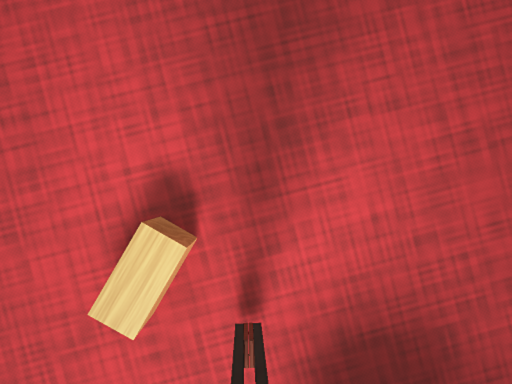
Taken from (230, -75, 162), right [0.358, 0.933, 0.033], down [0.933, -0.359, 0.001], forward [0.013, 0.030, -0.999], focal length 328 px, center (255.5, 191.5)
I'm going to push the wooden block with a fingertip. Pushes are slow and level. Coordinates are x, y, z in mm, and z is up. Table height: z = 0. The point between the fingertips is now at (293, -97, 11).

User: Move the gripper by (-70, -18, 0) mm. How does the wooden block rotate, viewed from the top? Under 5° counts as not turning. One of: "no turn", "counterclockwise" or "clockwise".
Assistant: counterclockwise

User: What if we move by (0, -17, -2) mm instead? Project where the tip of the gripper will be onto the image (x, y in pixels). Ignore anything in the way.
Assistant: (214, 347)
